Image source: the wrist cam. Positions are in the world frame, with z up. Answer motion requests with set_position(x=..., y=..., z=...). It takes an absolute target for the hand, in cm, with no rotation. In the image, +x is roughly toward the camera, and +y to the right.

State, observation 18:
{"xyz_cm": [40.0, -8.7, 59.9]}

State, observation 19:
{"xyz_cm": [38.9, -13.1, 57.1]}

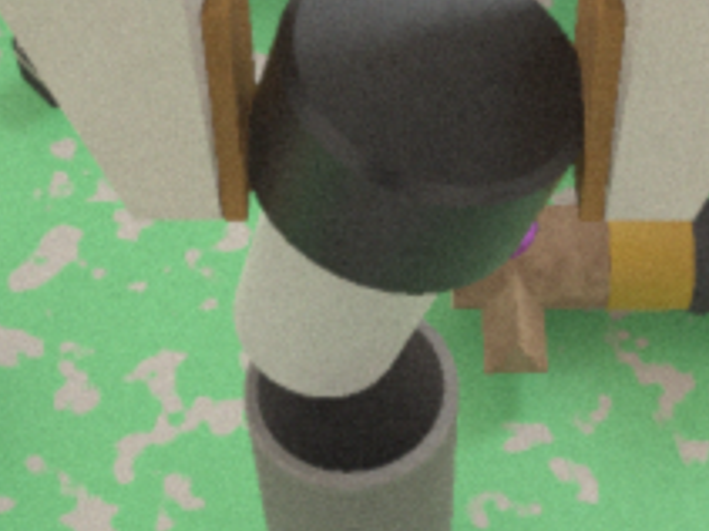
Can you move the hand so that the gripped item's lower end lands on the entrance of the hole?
set_position(x=39.4, y=-12.9, z=56.6)
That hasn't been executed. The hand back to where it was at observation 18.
set_position(x=40.0, y=-8.7, z=59.9)
